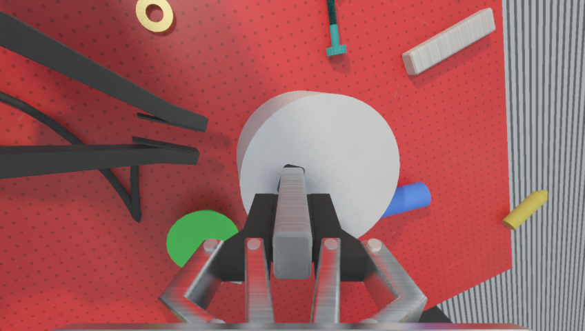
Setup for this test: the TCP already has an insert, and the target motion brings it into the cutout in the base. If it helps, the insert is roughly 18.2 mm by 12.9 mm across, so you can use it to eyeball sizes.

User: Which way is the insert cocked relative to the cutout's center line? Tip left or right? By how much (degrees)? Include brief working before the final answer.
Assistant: Tip at [292, 181]
50 mm back along its center line: [292, 221]
If it were straight, that would be at [319, 221]
The difference has a component of 26.0 px left
At about 2.3 px/mm, that's 26.0 / 2.3 = 11.3 mm
Its tail end leans asin(11.3 / 50) = 13° that way, so its tip points right
So: 13° right
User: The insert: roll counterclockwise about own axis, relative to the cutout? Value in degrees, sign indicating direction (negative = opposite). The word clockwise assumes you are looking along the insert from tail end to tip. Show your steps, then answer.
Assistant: Across its tip, its midline runs from [283, 181] to [301, 181]
Matched to the cutout, that would run from [284, 179] to [300, 183]
So it's rolled about 17° counterclockwise
So: 17
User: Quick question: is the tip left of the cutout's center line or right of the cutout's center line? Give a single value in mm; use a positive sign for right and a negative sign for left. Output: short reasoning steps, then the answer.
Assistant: Tip at [292, 181], cutout at [291, 180]
Gap along the axis ≈ 1.4 mm
Pushed straight in, it lands at [291, 180]
Its miss has a component of 0.9 px right
Scale that way ≈ 1.63 px/mm
Offset = 0.9 / 1.63 = 0.6 mm
So: 0.6
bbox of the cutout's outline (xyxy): [275, 163, 306, 197]
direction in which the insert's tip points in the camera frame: [0.00, -0.28, 0.96]
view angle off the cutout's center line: 24°
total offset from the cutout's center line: 0.6 mm
